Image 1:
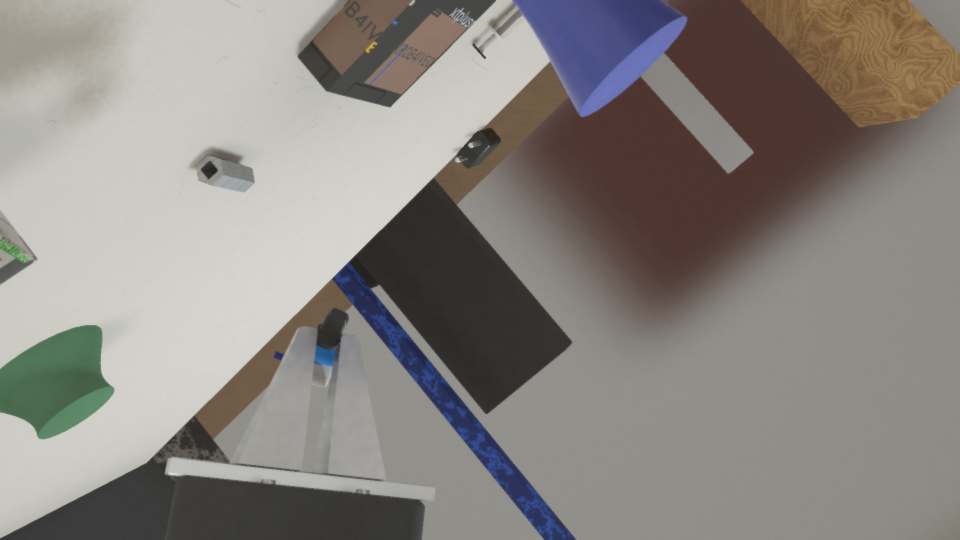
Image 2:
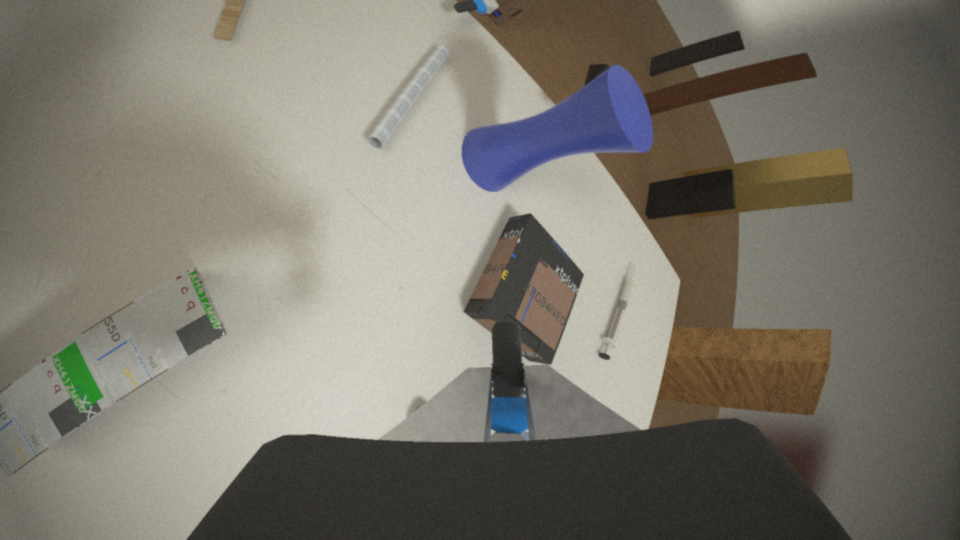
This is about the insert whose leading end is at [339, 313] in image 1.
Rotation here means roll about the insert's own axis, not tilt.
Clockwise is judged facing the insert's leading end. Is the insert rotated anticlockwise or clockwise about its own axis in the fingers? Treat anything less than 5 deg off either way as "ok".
clockwise
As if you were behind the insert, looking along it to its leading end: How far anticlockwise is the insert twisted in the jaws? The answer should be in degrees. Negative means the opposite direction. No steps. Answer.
17
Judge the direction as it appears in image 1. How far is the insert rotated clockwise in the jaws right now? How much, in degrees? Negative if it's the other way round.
17
